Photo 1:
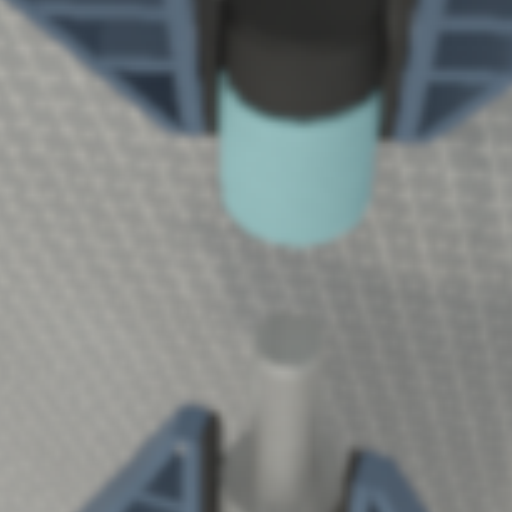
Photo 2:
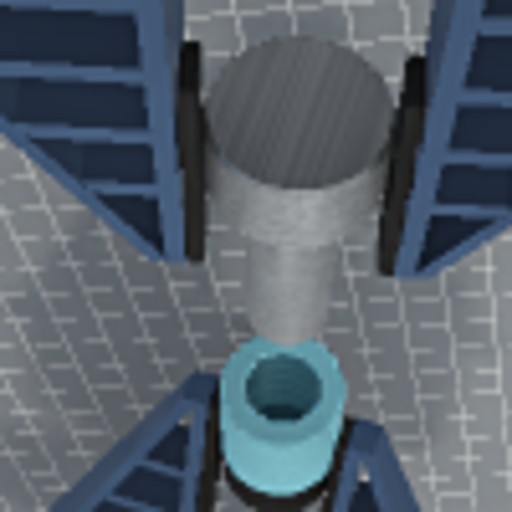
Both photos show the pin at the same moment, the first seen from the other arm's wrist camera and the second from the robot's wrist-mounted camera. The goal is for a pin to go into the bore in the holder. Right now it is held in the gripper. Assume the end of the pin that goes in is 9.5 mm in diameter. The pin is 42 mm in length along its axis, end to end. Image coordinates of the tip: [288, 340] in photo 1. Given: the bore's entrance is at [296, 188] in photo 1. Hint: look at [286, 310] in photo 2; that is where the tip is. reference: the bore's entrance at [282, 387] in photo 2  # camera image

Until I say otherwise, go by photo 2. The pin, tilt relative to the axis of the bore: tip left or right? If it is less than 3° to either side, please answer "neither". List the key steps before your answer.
Tip at [286, 310]
30 mm back along its center line: [295, 178]
If it were straight, that would be at [295, 178]
The difference has a component of 0.0 px left
At about 10.1 px/mm, that's 0.0 / 10.1 = 0.0 mm
Its back end leans asin(0.0 / 30) = 0° that way
=> neither
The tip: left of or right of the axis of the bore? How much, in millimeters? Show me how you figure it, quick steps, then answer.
Tip at [286, 310], bore at [282, 387]
Gap along the axis ≈ 26.3 mm
Pushed straight in, it lands at [281, 398]
Its miss has a component of 0.9 px left
Scale that way ≈ 7.58 px/mm
Offset = 0.9 / 7.58 = 0.1 mm
=> Left, 0.1 mm
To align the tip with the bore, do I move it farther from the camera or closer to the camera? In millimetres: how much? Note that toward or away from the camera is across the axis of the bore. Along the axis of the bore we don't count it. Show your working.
Photo 2: tip at [286, 310], bore at [282, 387]
Photo 1: tip at [288, 340], bore at [296, 188]
Let g be the gap along the axis, d the offset away from photo 2's camera, and s the offset to the right in photo 2
s ≈ -0.1 mm
In photo 2 it looks 8.8 mm out along the axis: 0.39 g + 0.92 d = 8.8
In photo 1 it looks 18.5 mm out along the axis: 0.66 g - 0.73 d - 0.18 s = 18.5
Solving: g = 26.3 mm, d = -1.6 mm
=> Farther, 1.6 mm
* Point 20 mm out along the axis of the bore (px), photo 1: [292, 299]
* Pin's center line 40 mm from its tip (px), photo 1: [282, 506]
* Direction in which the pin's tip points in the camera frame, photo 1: [0.00, -0.70, -0.72]
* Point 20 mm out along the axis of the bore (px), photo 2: [287, 321]
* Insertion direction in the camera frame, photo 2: [0.00, 0.50, 0.87]
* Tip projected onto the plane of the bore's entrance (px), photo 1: [293, 199]
